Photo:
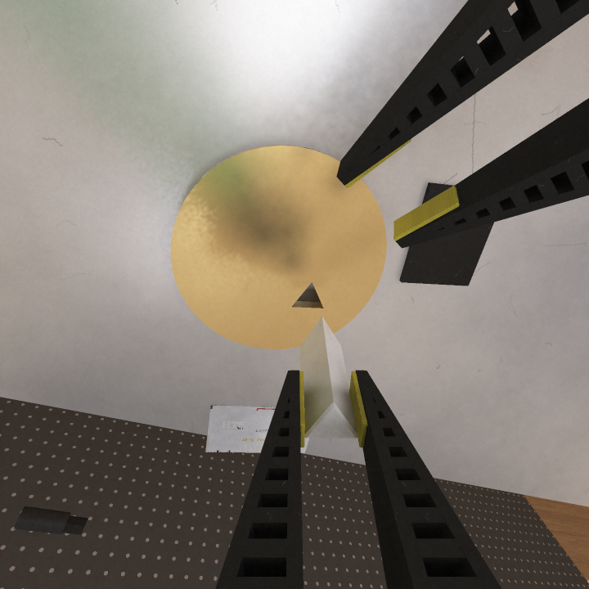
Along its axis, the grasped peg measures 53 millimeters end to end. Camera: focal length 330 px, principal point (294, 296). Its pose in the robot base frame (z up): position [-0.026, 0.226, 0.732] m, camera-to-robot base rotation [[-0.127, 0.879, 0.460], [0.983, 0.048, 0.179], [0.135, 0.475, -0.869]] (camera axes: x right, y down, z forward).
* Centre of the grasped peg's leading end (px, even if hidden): (320, 335)
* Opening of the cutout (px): (309, 299)
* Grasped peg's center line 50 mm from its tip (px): (331, 421)
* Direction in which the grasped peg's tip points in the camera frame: [0.00, -0.48, 0.88]
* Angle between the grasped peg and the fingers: 2 degrees
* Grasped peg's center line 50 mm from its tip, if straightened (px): (351, 420)
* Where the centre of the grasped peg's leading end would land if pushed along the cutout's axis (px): (305, 291)

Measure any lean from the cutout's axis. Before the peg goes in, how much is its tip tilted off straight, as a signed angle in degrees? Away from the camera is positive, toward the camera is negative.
+3°

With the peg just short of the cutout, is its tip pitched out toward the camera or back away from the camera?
Back away from the camera

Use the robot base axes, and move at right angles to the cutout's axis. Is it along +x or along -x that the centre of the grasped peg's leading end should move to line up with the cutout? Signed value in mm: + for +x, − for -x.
+5.1

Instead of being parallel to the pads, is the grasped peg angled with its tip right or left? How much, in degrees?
0 degrees

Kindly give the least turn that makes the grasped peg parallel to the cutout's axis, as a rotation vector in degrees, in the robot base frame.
[-8, -1, 0]

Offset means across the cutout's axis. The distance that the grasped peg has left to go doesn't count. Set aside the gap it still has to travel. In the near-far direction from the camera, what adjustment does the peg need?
Move it farther from the camera.

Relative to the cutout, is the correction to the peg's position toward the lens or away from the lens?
Away from the lens

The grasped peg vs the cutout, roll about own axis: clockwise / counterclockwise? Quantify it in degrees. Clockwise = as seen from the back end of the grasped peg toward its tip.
Counterclockwise, 7 degrees

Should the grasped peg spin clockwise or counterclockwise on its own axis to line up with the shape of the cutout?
Clockwise

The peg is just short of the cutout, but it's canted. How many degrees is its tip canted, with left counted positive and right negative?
-7°

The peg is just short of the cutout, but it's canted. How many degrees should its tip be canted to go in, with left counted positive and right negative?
+7°

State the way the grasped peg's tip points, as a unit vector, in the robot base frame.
[-0.01, 0.14, -0.99]
